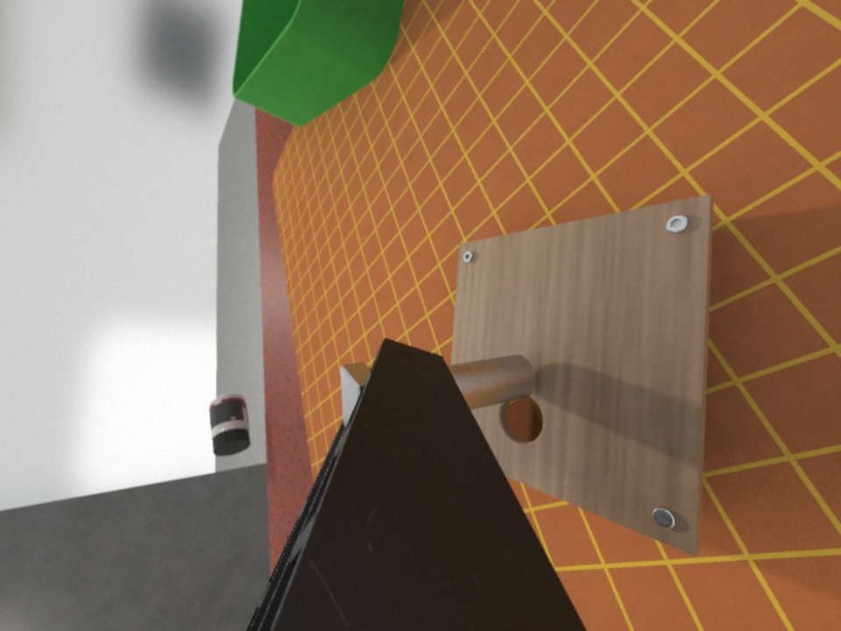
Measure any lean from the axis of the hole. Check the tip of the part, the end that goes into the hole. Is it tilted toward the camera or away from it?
Toward the camera
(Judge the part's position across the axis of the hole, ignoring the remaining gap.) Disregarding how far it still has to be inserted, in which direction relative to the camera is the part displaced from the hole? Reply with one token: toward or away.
toward
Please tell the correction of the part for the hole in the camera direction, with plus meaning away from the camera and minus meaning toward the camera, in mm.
+5.6 mm
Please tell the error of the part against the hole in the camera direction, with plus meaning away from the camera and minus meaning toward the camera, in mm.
-5.6 mm
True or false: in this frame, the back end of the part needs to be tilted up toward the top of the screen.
True
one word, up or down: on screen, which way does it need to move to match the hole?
down
